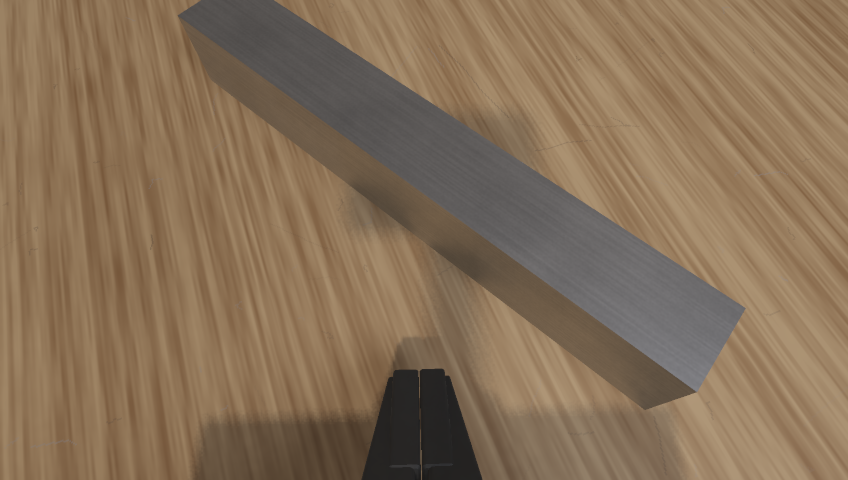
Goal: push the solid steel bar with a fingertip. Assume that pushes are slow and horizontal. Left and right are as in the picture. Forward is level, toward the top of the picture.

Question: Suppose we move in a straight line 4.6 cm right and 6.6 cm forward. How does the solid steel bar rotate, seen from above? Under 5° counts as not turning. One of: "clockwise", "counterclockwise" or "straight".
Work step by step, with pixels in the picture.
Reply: The push goes from (419, 393) to (561, 182).
In the picture, it goes mostly up.
The center of mass is at (417, 168). Projected to the push's height, it's at (417, 163).
The push's line passes right of the center of mass.
Pushing up, right of the center of mass, turns it counterclockwise.
Answer: counterclockwise
